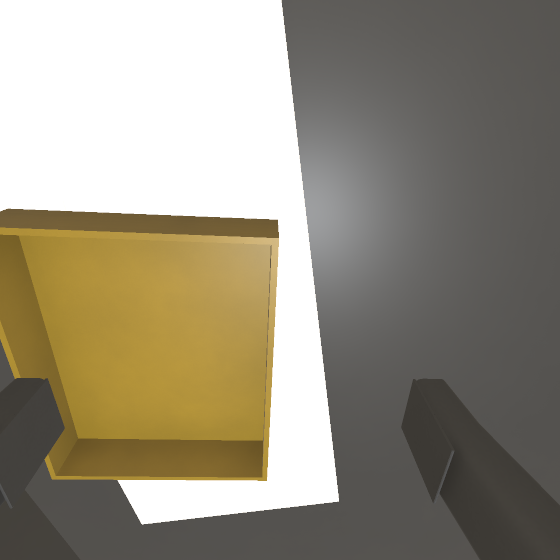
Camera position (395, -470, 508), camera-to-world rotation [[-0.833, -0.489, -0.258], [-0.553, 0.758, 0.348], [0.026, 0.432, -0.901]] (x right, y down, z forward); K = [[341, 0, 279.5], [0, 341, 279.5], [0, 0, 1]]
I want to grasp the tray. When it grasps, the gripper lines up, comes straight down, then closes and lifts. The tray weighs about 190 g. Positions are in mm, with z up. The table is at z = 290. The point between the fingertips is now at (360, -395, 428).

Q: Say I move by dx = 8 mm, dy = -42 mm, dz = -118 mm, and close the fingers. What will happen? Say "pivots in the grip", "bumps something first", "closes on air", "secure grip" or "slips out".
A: closes on air
